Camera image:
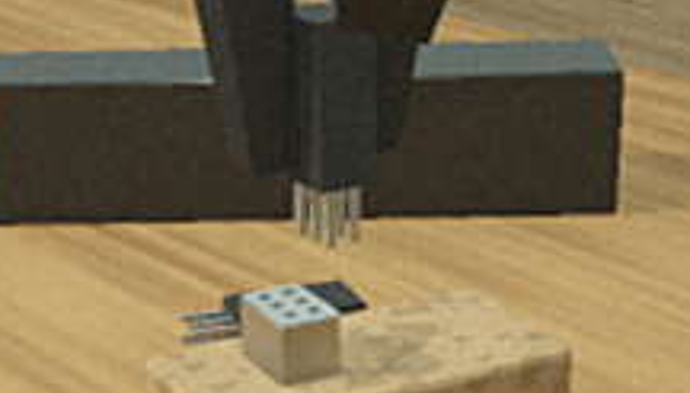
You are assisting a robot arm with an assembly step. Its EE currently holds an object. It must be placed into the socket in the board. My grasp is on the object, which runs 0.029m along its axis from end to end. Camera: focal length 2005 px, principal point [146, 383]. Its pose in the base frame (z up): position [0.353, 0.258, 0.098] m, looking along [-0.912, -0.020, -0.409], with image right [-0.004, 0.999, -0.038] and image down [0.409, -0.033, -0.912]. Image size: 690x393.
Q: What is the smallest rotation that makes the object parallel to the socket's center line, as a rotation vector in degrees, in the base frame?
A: [-1, 3, 0]
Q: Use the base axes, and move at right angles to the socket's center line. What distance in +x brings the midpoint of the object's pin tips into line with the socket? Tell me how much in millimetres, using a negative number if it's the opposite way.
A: -1.3
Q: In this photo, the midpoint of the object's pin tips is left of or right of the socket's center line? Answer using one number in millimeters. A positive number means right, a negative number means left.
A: 4.9
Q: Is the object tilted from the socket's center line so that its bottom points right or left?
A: right
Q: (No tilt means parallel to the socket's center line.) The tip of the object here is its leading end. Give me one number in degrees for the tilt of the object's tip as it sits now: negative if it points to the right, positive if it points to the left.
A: -2°
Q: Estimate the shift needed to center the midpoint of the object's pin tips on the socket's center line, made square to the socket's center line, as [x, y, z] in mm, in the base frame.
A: [-1.3, -4.9, 0.0]
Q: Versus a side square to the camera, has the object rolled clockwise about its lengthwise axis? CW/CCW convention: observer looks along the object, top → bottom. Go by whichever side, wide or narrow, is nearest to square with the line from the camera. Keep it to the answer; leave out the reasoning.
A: no
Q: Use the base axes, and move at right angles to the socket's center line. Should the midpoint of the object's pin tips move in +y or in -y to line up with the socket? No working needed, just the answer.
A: -y
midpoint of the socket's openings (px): [289, 302]
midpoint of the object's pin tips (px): [328, 238]
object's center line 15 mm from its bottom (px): [324, 123]
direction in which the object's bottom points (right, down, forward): [0.06, 0.93, 0.36]
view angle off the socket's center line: 68°
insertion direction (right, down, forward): [0.04, 0.91, 0.41]
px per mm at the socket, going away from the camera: 2.9
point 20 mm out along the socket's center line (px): [288, 155]
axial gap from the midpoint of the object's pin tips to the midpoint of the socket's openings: 9.2 mm
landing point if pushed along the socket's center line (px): [328, 305]
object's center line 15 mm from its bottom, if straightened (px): [327, 124]
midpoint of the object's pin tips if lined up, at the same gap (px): [289, 236]
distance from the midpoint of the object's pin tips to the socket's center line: 5.0 mm
